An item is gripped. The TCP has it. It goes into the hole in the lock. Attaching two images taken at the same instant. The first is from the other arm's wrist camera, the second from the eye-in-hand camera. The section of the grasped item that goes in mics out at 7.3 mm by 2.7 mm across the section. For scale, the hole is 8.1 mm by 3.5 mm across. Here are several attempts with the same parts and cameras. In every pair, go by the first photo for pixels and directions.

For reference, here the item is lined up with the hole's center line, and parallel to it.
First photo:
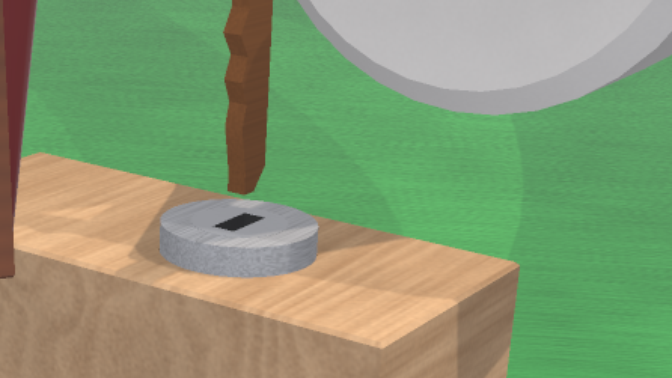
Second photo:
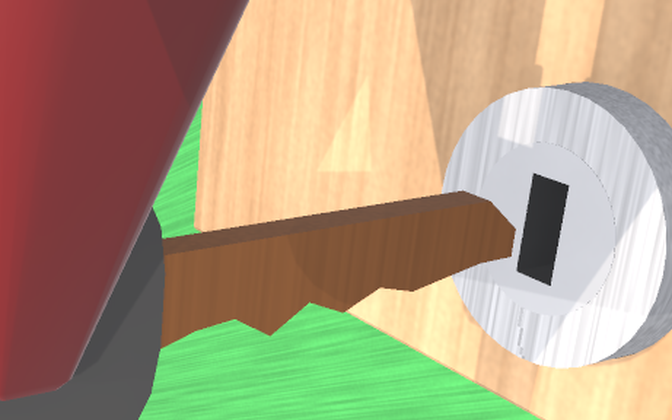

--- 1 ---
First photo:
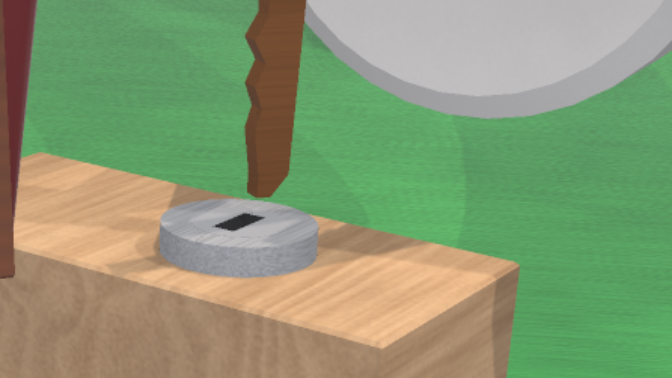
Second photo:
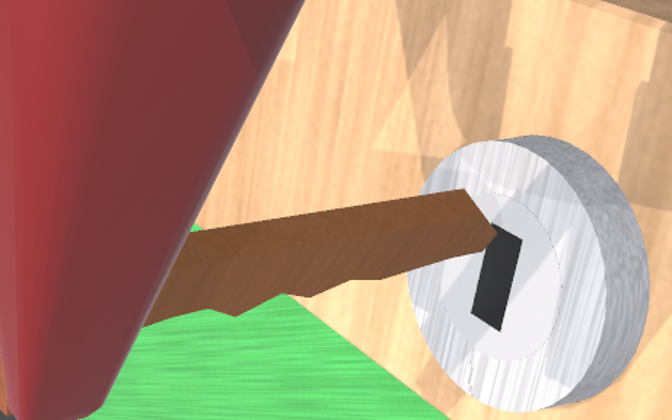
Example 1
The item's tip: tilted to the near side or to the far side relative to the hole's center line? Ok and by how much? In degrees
Far side, 1°
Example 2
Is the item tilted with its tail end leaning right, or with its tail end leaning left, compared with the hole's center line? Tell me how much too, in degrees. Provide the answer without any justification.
Right, 3°
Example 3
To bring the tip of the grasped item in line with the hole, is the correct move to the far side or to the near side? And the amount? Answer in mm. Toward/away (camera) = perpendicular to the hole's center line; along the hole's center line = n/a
Near side, 3.8 mm
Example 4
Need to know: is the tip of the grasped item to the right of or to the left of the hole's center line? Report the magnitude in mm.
Right, 2.5 mm
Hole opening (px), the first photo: (239, 222)
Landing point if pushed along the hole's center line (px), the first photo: (257, 214)
